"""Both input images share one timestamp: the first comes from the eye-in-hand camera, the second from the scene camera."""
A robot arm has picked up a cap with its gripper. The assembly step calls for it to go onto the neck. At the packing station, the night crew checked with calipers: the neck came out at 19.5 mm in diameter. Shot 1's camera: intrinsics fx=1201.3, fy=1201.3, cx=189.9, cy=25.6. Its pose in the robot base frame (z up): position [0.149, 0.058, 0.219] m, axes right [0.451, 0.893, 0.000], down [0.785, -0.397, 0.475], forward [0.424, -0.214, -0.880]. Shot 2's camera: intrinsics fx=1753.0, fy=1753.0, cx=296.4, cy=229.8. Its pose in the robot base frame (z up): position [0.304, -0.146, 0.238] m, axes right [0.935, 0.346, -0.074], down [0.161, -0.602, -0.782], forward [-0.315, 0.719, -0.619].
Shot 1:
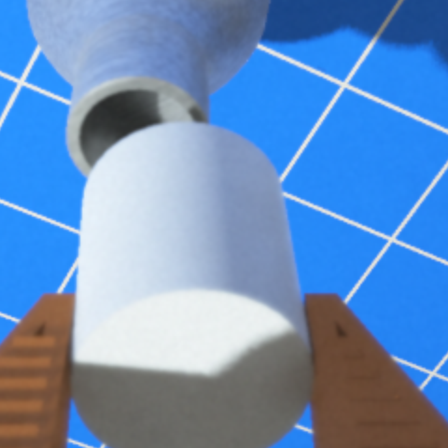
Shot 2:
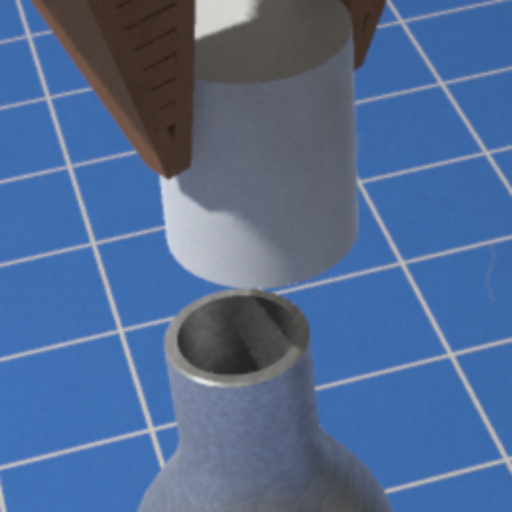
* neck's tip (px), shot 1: x=138, y=139
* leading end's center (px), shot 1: x=183, y=205
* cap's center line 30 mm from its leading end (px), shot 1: x=192, y=383
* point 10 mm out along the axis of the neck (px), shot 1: x=135, y=183
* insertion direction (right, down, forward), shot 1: [0.00, -0.48, 0.88]
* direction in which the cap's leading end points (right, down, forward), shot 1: [-0.04, -0.48, 0.88]
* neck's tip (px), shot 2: x=236, y=334
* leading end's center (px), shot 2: x=262, y=230
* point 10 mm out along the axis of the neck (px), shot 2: x=229, y=276
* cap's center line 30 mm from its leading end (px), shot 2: x=248, y=29
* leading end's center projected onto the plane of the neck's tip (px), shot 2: x=271, y=312
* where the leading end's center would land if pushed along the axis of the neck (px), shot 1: x=184, y=141
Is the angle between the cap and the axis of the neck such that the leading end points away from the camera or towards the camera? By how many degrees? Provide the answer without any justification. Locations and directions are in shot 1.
0°
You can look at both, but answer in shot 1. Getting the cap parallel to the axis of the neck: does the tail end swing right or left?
left
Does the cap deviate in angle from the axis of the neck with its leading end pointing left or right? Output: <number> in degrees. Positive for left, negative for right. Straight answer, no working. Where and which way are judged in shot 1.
+2
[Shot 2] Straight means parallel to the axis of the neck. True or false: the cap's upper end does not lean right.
false
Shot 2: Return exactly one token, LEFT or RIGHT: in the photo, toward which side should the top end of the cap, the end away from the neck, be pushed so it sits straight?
LEFT
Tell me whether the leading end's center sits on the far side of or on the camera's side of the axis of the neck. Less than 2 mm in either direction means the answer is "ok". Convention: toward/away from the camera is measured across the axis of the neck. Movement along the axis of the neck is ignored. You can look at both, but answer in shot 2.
far side
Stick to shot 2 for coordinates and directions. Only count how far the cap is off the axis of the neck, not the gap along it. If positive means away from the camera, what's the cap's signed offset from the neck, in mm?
+4 mm
